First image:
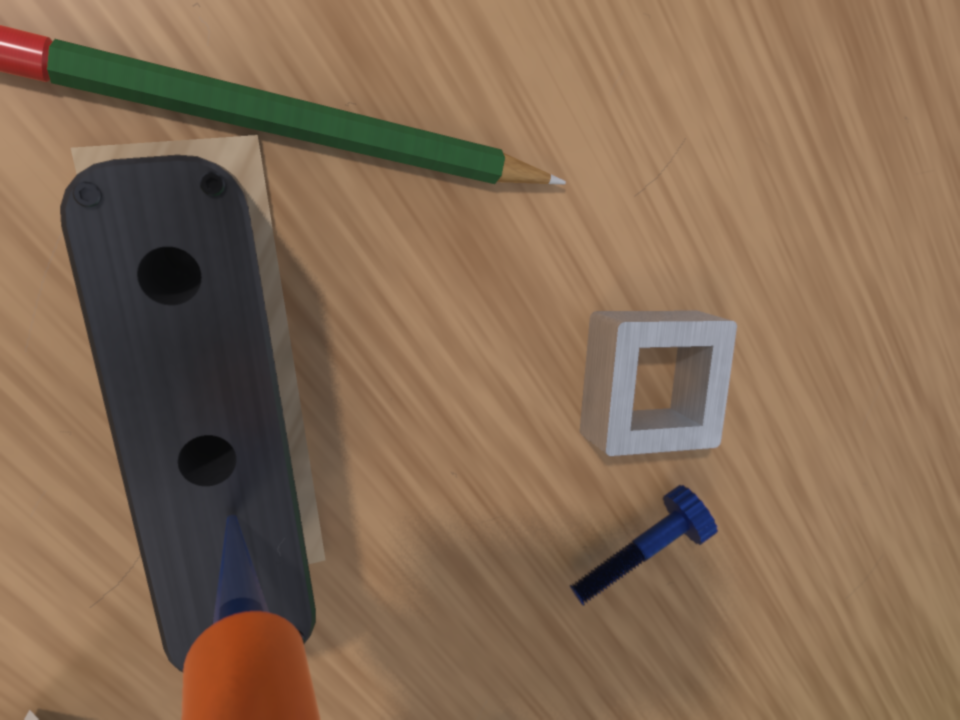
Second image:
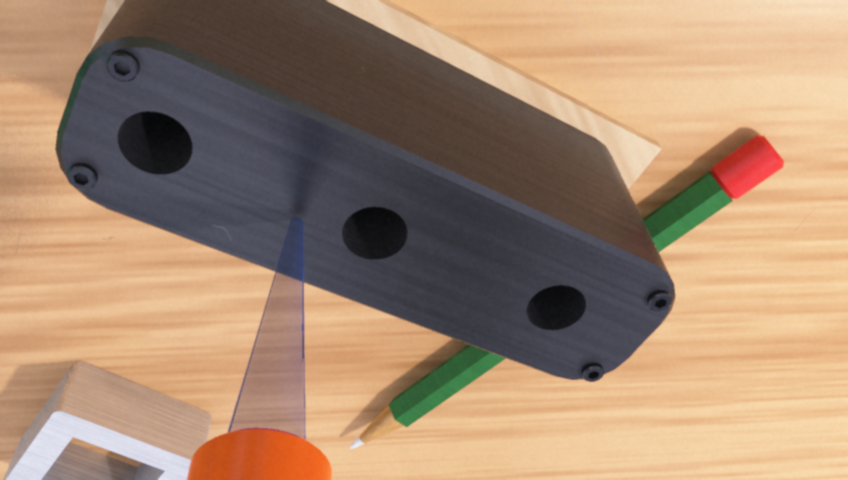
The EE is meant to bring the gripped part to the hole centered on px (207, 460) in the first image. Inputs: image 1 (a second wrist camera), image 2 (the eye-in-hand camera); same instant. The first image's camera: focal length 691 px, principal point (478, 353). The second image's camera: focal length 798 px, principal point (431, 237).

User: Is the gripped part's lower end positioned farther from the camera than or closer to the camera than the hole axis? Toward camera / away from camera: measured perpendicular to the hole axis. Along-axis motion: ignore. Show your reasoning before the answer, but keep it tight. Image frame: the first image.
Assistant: The first image: tip at (231, 519), hole at (207, 460)
The second image: tip at (296, 222), hole at (374, 233)
Let g be the gap along the axis, d the offset away from the first image's camera, and s the offset to the right in the first image
s ≈ 5.5 mm
In the first image it looks 11.3 mm out along the axis: 0.37 g + 0.93 d - 0.05 s = 11.3
In the second image it looks -2.1 mm out along the axis: 0.59 g - 0.54 d + 0.6 s = -2.1
Solving: g = 1.6 mm, d = 11.8 mm
Final answer: Farther
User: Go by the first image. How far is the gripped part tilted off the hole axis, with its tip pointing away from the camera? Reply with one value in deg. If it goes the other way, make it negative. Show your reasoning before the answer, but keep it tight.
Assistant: Tip at (231, 519)
50 mm back along its center line: (247, 680)
If it were straight, that would be at (225, 688)
The difference has a component of 6.5 px closer to the camera
At about 6.5 px/mm, that's 6.5 / 6.5 = 1.0 mm
Its back end leans asin(1.0 / 50) = 1° that way, so its tip points farther from the camera
Final answer: 1
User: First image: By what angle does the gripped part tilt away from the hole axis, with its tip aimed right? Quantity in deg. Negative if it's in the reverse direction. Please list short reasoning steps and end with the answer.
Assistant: Tip at (231, 519)
50 mm back along its center line: (247, 680)
If it were straight, that would be at (225, 688)
The difference has a component of 21.5 px right
At about 7.84 px/mm, that's 21.5 / 7.84 = 2.7 mm
Its back end leans asin(2.7 / 50) = 3° that way, so its tip points left
Final answer: -3
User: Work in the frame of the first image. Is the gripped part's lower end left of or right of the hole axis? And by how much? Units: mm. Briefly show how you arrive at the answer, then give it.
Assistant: Tip at (231, 519), hole at (207, 460)
Gap along the axis ≈ 1.6 mm
Pushed straight in, it lands at (232, 515)
Its miss has a component of 29.2 px right
Scale that way ≈ 5.31 px/mm
Offset = 29.2 / 5.31 = 5.5 mm
Final answer: Right, 5.5 mm
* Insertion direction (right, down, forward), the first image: [-0.31, -0.23, 0.92]
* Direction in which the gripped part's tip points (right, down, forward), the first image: [-0.36, -0.22, 0.91]
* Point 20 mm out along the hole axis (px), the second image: (376, 315)
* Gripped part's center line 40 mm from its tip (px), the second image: (268, 427)
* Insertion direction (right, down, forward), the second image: [-0.07, -0.59, 0.80]
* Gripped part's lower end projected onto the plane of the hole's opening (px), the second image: (297, 216)
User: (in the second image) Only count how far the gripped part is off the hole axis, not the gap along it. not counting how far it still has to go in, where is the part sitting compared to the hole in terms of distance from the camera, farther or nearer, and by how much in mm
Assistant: nearer, 2.7 mm
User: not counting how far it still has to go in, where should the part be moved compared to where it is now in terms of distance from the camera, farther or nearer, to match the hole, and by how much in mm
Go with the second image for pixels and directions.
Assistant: farther, 2.7 mm
